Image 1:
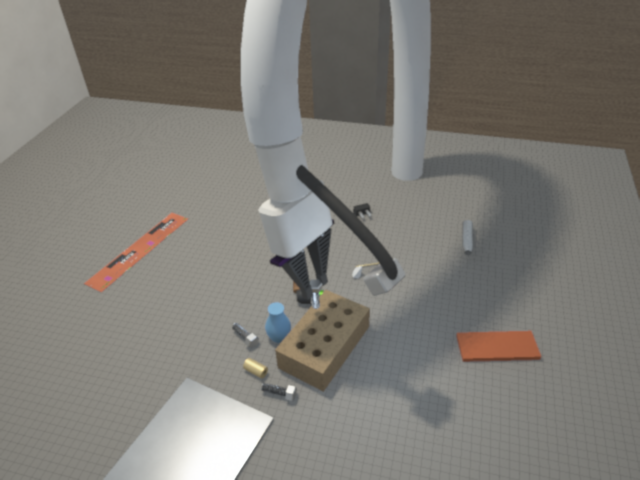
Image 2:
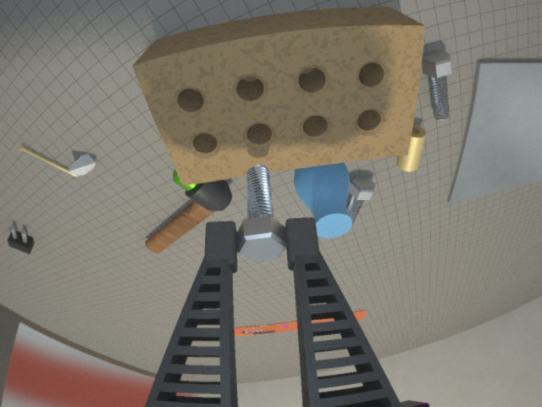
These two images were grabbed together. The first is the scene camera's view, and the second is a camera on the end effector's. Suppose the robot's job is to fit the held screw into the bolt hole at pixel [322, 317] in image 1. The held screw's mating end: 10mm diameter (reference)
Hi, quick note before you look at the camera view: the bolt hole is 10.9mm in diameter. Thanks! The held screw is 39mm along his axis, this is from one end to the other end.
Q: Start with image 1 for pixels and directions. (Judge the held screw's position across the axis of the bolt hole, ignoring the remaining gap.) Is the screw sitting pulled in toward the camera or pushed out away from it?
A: Pushed out away from the camera, 8.0 mm.
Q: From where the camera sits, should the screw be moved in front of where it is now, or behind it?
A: in front
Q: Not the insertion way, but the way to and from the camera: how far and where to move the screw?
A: 8.0 mm closer to the camera
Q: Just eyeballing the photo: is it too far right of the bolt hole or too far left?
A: It's too far left.
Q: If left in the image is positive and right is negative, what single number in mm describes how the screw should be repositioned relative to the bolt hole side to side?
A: -7.4 mm
